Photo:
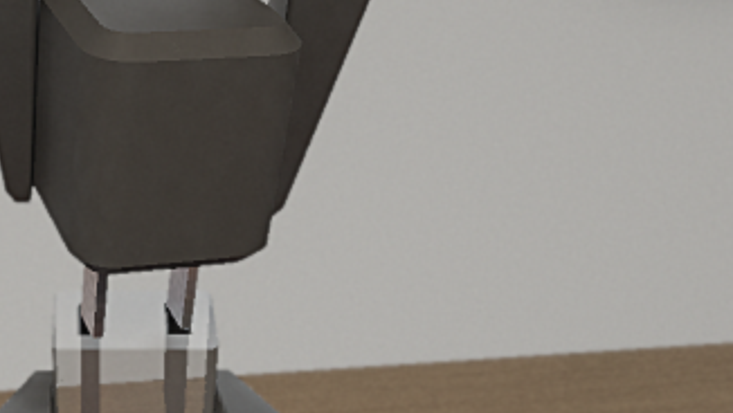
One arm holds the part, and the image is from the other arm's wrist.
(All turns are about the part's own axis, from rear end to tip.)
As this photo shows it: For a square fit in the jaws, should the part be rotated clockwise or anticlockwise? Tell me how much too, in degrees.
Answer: 17° clockwise
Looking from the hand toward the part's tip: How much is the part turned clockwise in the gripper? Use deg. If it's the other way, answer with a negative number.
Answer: -17
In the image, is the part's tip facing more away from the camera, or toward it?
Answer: Away
